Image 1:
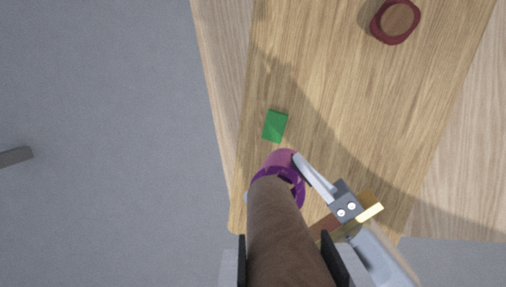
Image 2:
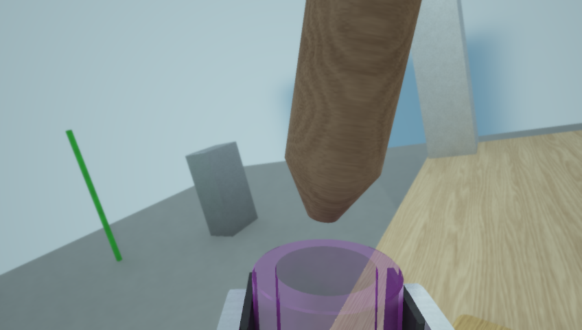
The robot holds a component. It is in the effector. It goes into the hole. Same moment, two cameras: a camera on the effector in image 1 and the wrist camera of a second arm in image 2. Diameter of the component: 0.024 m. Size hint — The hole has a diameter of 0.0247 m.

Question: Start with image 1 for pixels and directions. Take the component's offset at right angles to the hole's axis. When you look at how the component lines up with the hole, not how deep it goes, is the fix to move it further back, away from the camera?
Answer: Yes
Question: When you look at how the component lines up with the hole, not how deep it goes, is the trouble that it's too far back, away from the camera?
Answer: No
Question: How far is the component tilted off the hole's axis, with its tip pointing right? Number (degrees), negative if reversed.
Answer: -12
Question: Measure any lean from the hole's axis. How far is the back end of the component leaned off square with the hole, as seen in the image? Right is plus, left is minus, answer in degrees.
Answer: 12°
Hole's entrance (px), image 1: [276, 193]
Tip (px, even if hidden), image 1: [267, 188]
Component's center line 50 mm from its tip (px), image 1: [275, 226]
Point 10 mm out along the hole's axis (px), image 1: [274, 198]
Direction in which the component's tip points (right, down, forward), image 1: [-0.02, -0.16, 0.99]
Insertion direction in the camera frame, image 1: [0.19, -0.15, 0.97]
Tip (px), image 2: [322, 215]
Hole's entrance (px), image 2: [325, 267]
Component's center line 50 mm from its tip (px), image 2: [361, 6]
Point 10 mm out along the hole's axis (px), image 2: [325, 227]
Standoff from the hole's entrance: 10.6 mm
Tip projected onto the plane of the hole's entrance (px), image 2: [322, 253]
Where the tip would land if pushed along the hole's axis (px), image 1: [269, 183]
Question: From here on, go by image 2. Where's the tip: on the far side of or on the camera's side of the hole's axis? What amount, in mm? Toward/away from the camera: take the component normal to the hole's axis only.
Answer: Far side, 7.6 mm
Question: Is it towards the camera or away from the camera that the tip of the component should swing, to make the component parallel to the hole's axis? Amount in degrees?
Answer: Towards, 7°
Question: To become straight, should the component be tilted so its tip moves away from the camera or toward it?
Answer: It should be tilted so its tip moves toward the camera.
